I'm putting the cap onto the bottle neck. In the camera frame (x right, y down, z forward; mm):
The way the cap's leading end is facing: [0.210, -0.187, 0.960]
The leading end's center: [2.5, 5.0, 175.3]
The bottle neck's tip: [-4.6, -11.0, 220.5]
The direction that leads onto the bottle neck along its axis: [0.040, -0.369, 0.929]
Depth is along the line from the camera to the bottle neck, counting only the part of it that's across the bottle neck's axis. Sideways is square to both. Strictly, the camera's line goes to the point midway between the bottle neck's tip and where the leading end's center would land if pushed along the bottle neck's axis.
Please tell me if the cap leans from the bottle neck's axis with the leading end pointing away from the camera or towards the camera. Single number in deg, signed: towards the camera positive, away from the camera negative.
-9
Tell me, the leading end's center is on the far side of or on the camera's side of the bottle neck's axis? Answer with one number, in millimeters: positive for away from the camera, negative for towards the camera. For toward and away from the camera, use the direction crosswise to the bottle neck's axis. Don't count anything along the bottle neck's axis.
-3
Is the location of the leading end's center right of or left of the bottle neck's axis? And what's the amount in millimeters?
Right, 9 mm
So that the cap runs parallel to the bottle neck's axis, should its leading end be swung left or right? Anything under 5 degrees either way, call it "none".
Left
